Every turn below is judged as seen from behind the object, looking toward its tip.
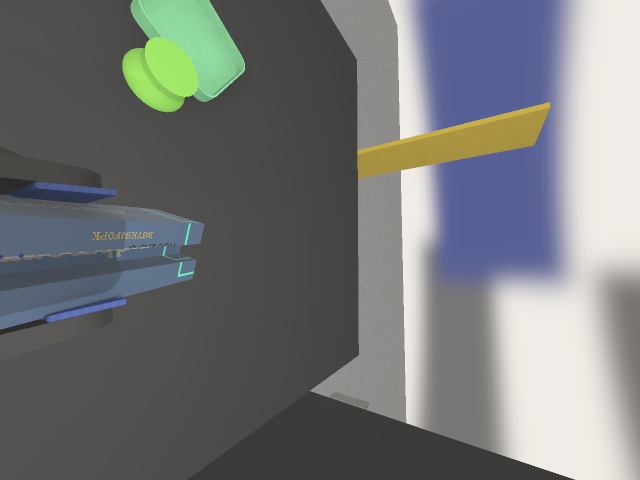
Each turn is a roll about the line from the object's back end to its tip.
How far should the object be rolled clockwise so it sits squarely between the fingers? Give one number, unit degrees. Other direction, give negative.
-19
